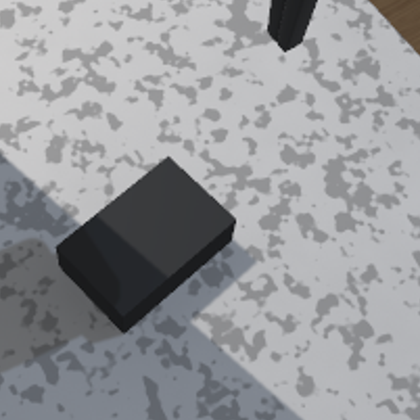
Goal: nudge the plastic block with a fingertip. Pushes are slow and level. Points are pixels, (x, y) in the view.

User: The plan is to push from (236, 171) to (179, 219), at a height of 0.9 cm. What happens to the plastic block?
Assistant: It slides along with almost no turn.
